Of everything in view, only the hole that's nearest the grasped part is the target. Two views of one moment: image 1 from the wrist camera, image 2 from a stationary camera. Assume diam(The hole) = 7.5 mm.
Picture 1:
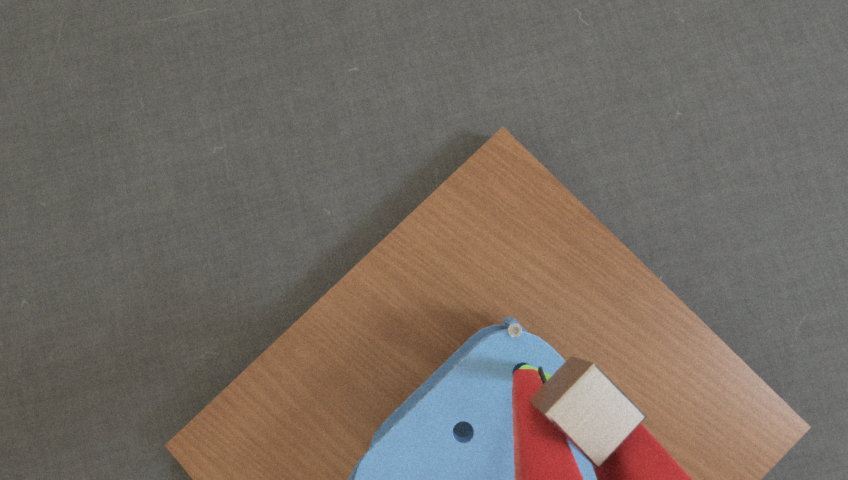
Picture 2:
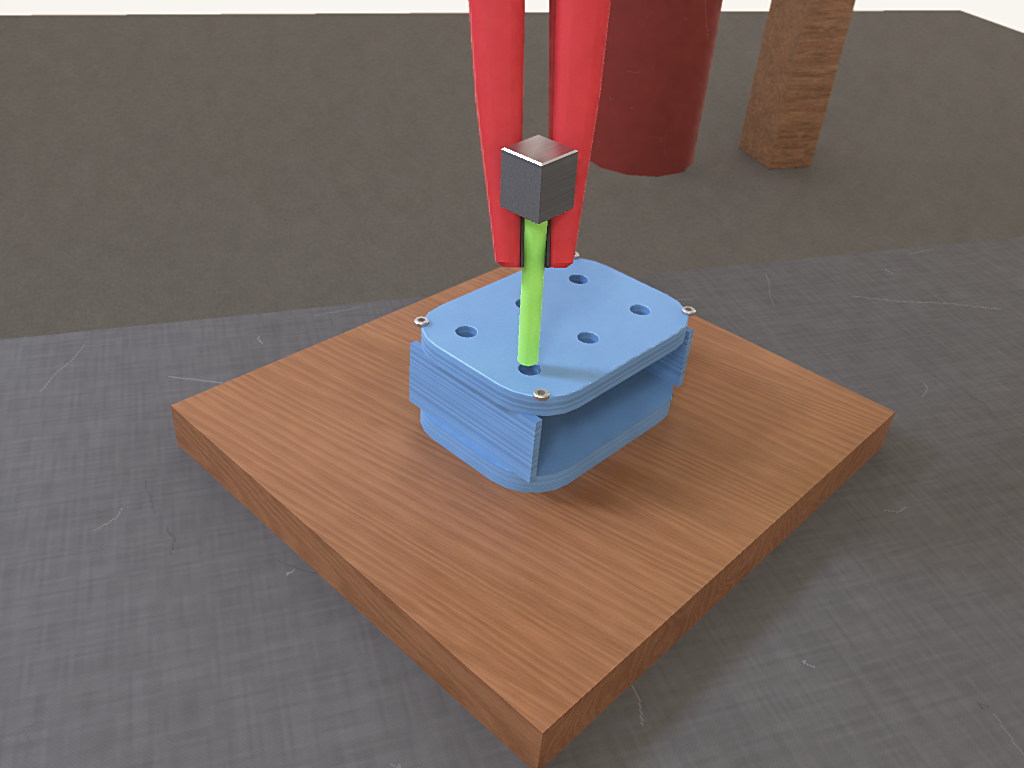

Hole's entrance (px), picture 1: (522, 373)
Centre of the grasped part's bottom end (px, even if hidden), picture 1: (526, 374)
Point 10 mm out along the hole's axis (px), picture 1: (527, 377)
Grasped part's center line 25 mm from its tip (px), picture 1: (543, 384)
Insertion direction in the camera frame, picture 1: [0.04, 0.12, 0.99]
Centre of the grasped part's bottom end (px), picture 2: (527, 361)
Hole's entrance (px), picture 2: (529, 368)
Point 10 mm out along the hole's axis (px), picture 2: (532, 342)
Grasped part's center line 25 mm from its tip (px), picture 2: (531, 295)
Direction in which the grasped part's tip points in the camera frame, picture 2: [-0.04, 0.80, 0.60]
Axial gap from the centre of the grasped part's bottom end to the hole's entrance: 2.9 mm
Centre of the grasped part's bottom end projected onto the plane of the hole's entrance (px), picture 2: (527, 368)
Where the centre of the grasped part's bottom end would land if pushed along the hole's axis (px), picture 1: (525, 373)

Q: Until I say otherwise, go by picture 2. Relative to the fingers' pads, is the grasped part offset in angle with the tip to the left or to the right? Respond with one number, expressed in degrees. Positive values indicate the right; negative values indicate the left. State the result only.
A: 0

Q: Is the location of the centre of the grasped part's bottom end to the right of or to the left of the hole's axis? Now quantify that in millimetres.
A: 0.8 mm left

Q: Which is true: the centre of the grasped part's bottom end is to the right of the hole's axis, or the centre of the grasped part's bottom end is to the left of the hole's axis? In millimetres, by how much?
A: 0.8 mm left

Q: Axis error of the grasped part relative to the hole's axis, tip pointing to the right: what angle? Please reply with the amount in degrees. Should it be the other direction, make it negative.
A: +2

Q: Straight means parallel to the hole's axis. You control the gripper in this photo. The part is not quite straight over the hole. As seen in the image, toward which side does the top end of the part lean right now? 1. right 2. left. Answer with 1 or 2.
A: 2

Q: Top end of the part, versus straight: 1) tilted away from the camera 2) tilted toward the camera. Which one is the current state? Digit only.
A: 2

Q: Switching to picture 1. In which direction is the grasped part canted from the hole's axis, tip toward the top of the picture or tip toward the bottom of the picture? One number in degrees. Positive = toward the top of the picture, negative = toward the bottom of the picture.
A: -2

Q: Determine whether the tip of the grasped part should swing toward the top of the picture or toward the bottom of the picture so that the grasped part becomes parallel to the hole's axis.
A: Up
